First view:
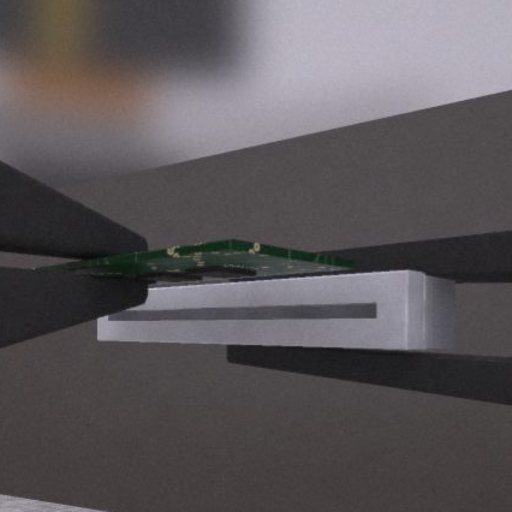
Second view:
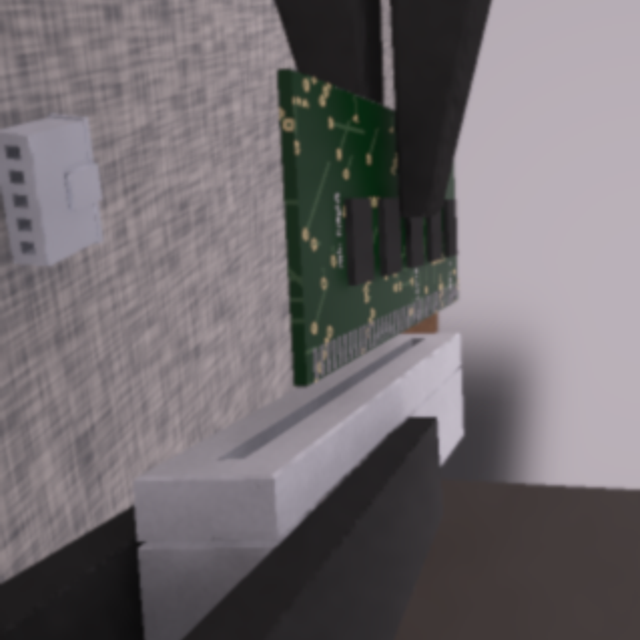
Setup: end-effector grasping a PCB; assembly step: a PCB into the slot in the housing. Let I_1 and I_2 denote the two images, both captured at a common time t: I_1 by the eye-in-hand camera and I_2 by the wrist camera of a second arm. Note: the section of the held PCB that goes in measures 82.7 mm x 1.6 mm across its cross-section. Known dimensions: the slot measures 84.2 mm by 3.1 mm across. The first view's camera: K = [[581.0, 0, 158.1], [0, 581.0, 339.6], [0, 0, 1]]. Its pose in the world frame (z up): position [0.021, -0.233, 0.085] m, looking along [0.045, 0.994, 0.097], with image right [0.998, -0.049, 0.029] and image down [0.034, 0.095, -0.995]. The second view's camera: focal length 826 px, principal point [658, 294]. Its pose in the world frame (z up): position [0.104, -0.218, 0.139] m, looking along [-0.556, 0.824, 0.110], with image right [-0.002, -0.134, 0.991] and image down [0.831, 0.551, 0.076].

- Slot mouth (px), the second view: [354, 379]
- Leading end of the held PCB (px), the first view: [192, 278]
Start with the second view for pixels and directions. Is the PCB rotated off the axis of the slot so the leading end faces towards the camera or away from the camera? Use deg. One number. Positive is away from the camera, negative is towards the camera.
0.0
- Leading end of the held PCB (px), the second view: [401, 330]
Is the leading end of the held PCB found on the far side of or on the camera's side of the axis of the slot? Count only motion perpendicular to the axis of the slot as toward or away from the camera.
Camera's side
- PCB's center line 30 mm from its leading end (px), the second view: [394, 143]
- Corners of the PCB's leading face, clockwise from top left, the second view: [300, 384], [449, 301], [456, 301], [314, 384]
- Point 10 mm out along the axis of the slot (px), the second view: [351, 319]
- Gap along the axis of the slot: 8.1 mm
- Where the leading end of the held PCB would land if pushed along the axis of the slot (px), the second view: [403, 379]
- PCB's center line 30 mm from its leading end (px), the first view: [88, 268]
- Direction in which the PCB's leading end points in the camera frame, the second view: [0.00, 0.99, 0.11]
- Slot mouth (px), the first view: [213, 313]
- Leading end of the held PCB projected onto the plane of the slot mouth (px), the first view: [215, 280]
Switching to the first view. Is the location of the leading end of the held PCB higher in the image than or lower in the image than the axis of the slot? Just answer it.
Higher
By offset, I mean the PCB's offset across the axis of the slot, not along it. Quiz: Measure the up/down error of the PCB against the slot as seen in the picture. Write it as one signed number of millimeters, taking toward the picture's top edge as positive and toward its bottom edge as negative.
+8.1 mm
